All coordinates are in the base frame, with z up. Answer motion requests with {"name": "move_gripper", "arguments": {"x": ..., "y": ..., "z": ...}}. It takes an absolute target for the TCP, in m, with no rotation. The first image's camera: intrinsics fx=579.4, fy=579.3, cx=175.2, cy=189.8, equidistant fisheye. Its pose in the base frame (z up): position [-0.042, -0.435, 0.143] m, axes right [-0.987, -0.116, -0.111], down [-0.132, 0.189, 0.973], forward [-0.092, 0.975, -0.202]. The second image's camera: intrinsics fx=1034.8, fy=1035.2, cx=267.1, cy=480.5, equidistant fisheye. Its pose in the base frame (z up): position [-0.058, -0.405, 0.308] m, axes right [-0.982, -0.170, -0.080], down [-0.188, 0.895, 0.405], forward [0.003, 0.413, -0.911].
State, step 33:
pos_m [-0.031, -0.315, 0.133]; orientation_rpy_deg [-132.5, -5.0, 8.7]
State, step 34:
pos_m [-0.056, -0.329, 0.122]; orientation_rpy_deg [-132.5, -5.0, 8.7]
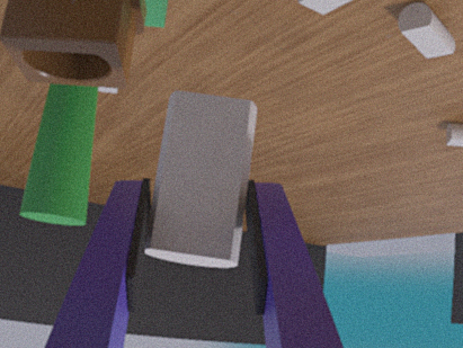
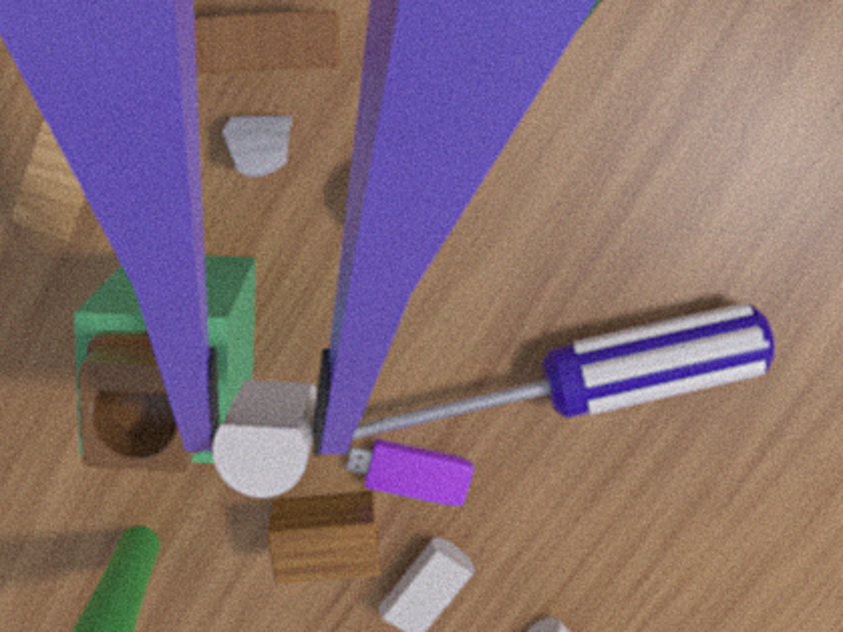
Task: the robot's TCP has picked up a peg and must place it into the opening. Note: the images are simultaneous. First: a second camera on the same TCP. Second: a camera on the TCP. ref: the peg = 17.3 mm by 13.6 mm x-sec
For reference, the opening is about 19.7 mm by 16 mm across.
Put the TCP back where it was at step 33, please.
{"name": "move_gripper", "arguments": {"x": -0.031, "y": -0.315, "z": 0.133}}
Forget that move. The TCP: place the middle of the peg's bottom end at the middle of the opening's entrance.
{"name": "move_gripper", "arguments": {"x": -0.025, "y": -0.316, "z": 0.112}}
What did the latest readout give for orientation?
[-132.5, -5.0, 8.7]
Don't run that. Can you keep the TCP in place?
{"name": "move_gripper", "arguments": {"x": -0.056, "y": -0.329, "z": 0.122}}
